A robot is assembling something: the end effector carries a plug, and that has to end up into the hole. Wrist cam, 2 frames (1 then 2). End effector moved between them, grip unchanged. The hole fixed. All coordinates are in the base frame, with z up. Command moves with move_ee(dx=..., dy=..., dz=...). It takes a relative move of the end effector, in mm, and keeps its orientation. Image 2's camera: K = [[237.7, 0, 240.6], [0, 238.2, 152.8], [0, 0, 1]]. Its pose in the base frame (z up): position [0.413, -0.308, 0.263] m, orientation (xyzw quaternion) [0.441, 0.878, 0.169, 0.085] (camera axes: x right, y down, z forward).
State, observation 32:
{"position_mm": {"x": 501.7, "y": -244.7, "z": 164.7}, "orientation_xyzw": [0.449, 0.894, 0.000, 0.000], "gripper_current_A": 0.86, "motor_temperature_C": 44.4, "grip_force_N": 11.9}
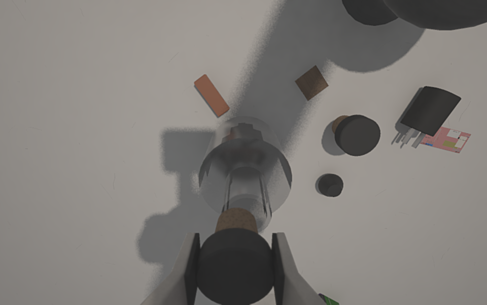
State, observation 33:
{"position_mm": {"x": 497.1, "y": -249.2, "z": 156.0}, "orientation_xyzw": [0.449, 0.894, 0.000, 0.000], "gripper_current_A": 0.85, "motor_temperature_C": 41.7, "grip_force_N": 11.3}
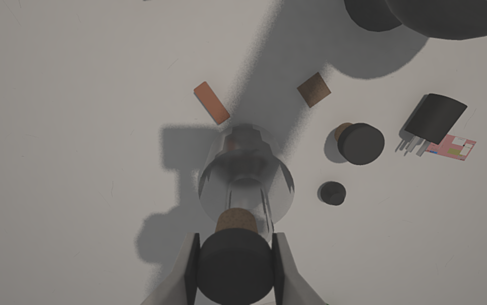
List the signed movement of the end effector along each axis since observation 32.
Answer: {"x": -4.6, "y": -4.5, "z": -8.7}

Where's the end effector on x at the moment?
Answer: 497.1 mm
